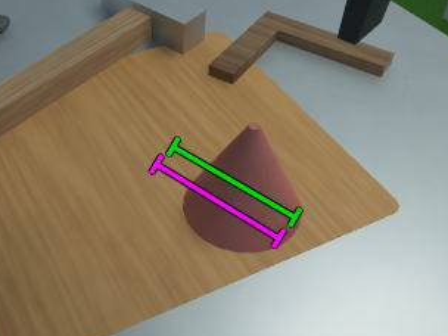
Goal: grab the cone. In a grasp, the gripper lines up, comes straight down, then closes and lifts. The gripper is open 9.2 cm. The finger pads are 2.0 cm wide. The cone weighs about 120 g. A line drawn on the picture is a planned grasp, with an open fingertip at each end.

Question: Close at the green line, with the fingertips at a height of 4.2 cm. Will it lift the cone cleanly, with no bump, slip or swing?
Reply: No
